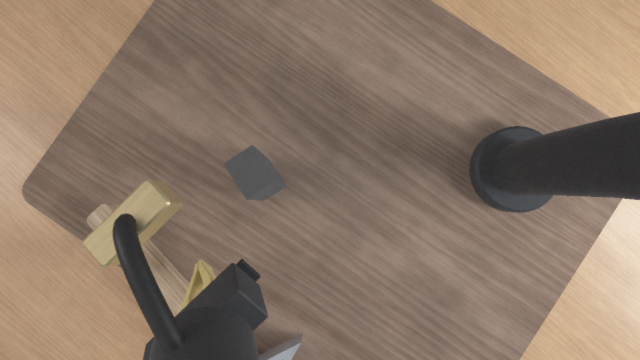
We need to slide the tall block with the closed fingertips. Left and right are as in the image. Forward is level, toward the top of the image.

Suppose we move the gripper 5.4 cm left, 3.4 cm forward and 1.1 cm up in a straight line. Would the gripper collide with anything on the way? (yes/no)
no
